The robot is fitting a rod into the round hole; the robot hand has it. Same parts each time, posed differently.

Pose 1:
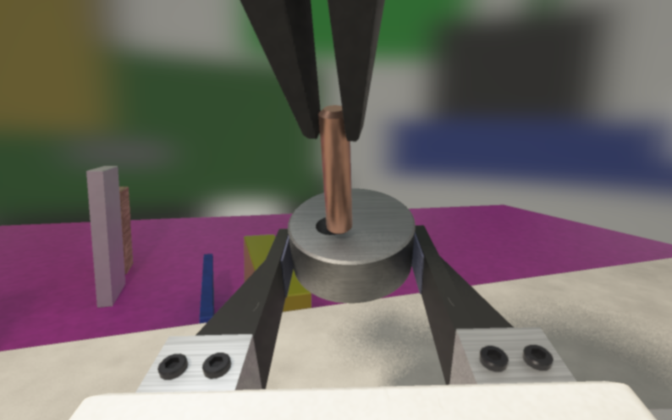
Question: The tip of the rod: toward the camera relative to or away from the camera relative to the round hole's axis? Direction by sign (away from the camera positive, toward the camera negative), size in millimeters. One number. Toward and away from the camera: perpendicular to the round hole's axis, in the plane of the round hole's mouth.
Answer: -3.7
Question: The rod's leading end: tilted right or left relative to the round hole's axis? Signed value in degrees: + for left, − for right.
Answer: 0
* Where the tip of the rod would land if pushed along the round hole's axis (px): (339, 232)

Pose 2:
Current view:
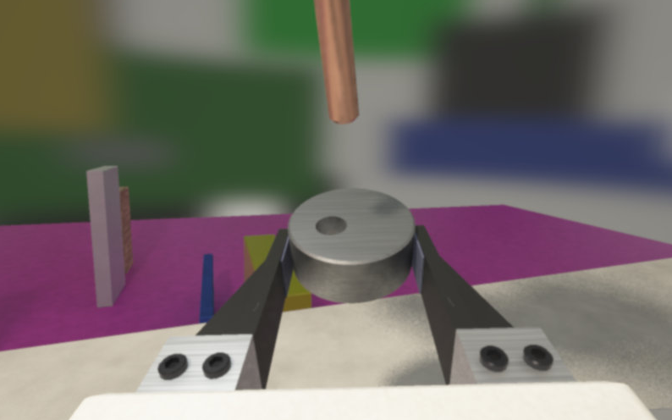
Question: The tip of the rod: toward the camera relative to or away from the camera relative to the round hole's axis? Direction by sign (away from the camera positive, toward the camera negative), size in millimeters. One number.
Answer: -1.4
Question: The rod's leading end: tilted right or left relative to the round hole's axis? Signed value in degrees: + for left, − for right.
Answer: -4
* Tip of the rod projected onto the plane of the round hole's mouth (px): (348, 227)

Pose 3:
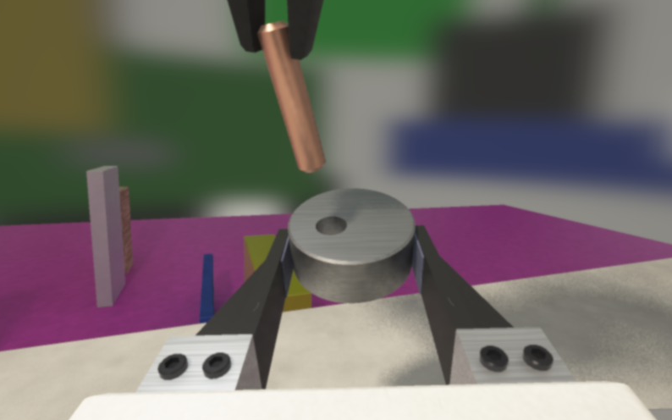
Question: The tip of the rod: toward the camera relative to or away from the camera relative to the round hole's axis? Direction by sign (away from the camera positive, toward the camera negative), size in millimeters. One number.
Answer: -1.3
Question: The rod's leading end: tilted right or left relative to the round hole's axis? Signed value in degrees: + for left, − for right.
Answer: -10
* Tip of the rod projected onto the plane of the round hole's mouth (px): (318, 228)

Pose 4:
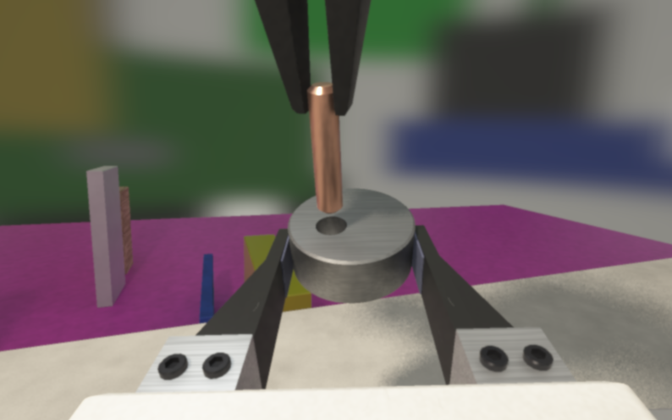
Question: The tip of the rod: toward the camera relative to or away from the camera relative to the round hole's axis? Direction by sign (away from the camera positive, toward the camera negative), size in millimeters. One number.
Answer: 0.0
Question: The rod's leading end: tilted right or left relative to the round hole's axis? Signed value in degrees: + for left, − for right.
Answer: 0
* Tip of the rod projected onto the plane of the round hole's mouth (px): (331, 225)

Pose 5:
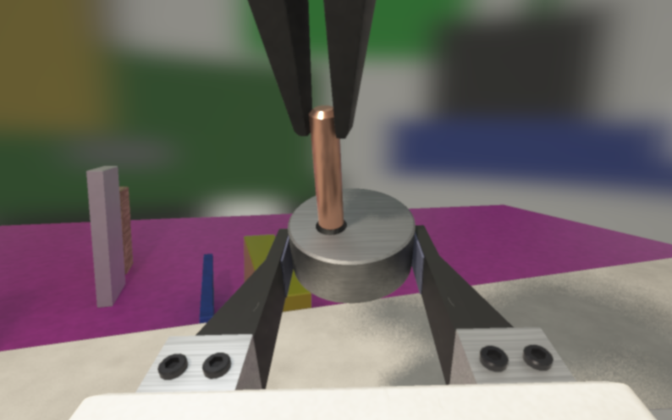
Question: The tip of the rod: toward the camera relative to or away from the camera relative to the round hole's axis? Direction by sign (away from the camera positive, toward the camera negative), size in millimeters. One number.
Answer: -0.1
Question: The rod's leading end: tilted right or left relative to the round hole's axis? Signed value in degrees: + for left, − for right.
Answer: 0
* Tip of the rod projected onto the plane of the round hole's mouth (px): (331, 225)

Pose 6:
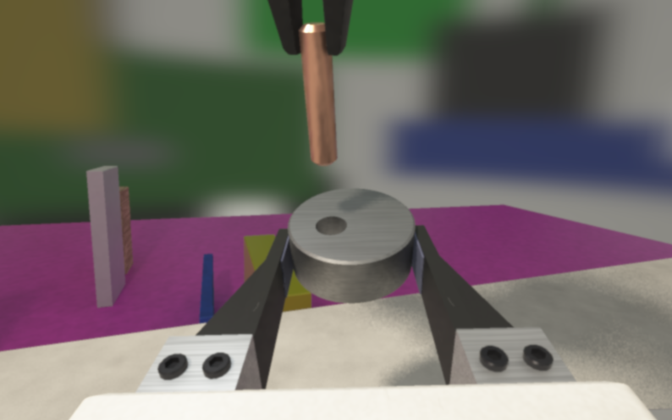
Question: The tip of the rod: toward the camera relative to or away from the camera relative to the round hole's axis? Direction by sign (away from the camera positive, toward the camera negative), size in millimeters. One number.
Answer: 5.4
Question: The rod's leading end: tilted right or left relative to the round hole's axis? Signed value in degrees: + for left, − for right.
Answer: 0
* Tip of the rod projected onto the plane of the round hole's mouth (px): (328, 215)

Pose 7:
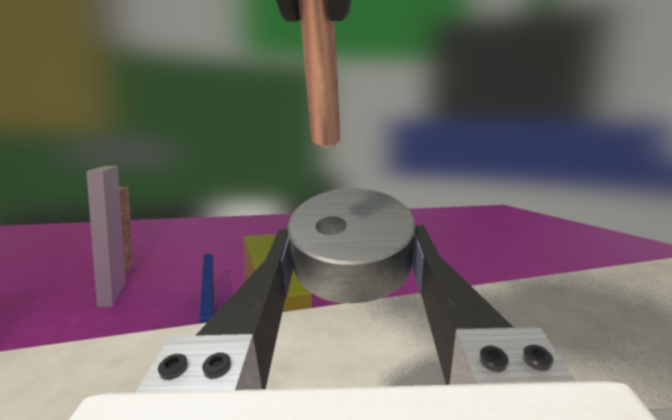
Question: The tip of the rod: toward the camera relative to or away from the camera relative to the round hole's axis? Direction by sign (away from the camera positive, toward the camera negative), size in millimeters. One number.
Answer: 0.4
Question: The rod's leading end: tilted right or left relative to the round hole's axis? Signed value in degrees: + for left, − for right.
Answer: 0
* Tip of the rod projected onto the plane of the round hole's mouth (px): (331, 224)

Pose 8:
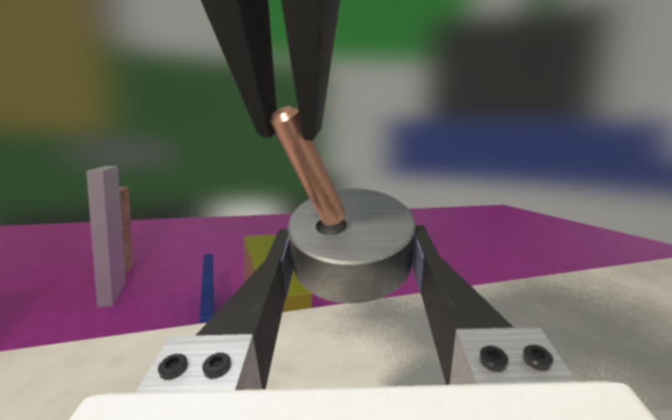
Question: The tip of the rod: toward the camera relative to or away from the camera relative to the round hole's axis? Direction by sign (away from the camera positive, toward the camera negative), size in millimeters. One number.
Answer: -0.8
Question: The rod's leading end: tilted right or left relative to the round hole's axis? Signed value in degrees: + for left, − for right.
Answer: -19
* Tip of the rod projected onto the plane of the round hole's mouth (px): (335, 226)
